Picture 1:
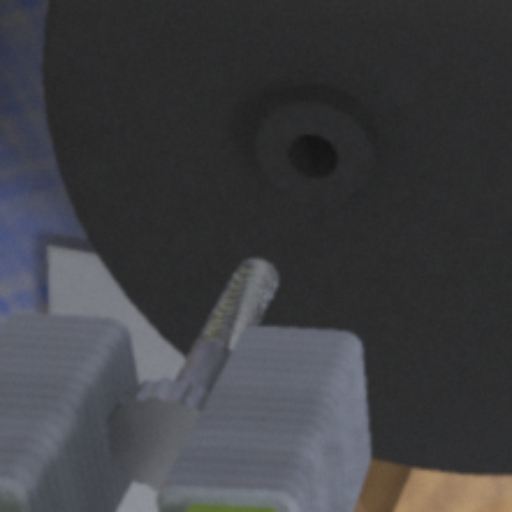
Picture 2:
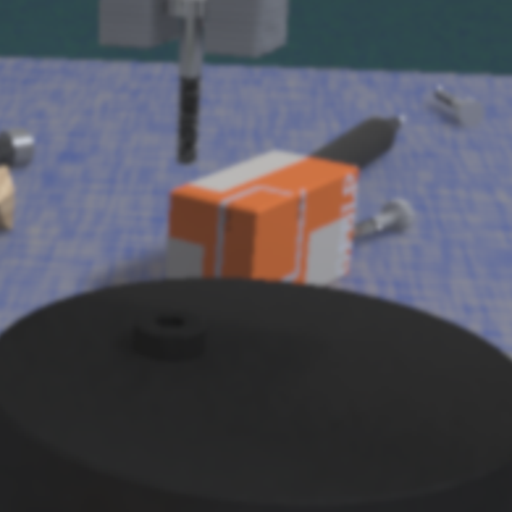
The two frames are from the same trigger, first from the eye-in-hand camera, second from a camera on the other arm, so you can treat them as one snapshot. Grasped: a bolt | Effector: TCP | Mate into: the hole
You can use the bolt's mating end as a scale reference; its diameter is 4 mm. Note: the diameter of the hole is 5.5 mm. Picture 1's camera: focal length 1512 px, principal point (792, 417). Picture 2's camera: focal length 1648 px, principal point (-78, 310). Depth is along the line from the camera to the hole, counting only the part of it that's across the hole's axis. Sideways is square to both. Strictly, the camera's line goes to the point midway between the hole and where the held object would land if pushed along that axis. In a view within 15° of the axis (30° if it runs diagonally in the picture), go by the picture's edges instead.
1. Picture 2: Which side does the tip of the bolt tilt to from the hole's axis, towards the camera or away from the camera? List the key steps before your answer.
Tip at (186, 162)
20 mm back along its center line: (191, 46)
If it were straight, that would be at (192, 47)
The difference has a component of 1.4 px away from the camera
At about 1.3 px/mm, that's 1.4 / 1.3 = 1.1 mm
Its tail end leans asin(1.1 / 20) = 3° that way, so its tip points towards the camera
Answer: towards

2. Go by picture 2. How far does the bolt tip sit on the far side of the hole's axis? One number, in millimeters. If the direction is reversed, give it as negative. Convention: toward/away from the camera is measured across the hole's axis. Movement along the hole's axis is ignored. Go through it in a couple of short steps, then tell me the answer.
Picture 2: tip at (186, 162), hole at (169, 321)
Picture 1: tip at (258, 275), hole at (312, 156)
Let g be the gap along the axis, d the offset away from picture 2's camera, and s the offset to the right in picture 2
s ≈ 1.4 mm
In picture 2 it looks 27.5 mm out along the axis: 0.93 g + 0.37 d = 27.5
In picture 1 it looks 12.5 mm out along the axis: 0.5 g - 0.61 d - 0.61 s = 12.5
Solving: g = 28.9 mm, d = 1.8 mm
Answer: 1.8
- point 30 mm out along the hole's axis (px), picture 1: (251, 300)
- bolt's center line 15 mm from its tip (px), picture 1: (213, 358)
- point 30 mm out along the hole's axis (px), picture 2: (178, 159)
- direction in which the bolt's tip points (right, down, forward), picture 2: [0.01, 0.95, 0.32]
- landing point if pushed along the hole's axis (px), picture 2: (177, 318)
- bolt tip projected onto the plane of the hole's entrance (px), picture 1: (317, 139)
